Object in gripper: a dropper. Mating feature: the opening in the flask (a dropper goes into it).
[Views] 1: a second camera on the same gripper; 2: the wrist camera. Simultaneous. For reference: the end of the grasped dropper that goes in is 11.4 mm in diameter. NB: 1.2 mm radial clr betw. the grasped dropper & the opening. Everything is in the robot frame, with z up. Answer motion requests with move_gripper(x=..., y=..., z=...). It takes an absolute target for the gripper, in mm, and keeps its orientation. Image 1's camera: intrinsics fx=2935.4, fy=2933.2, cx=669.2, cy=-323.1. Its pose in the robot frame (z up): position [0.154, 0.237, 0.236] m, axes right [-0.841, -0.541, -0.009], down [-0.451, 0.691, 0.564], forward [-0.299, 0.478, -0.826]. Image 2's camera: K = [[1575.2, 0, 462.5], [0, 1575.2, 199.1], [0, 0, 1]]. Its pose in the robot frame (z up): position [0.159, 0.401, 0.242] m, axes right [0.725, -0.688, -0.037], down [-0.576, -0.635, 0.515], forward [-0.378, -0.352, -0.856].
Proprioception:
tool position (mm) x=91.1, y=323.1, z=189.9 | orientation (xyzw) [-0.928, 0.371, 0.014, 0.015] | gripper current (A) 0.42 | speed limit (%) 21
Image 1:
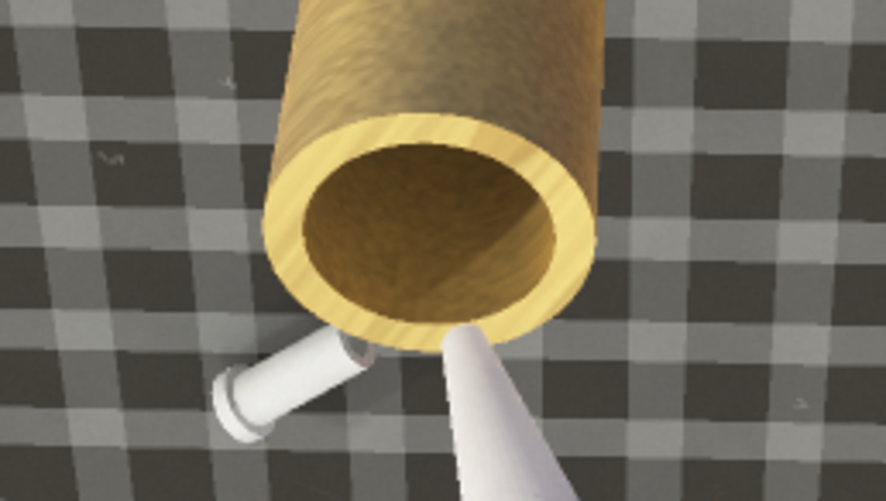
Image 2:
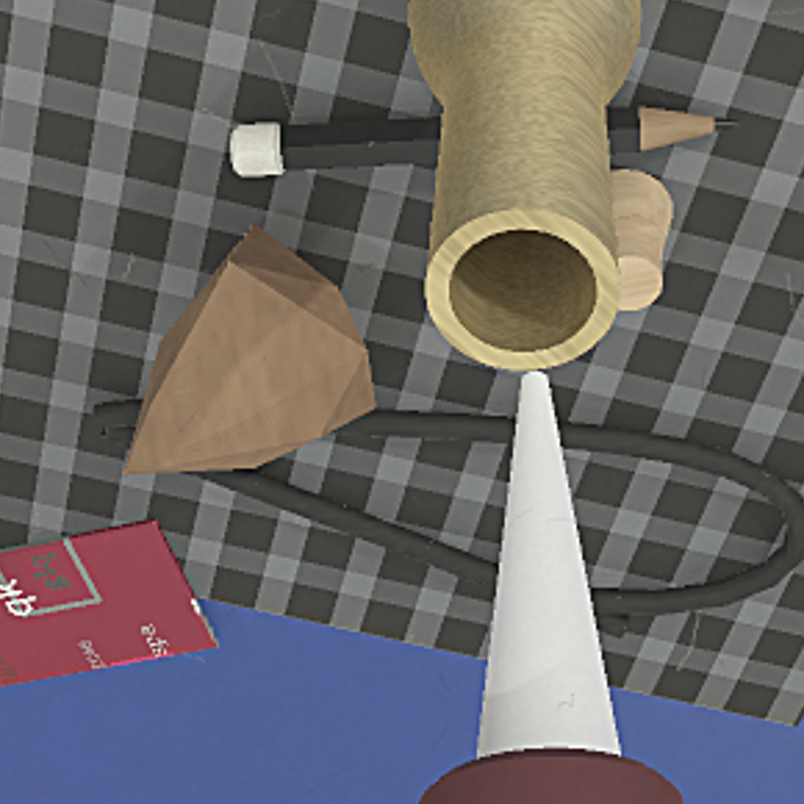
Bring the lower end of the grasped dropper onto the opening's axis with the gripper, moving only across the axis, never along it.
move_gripper(x=92.3, y=326.0, z=189.9)
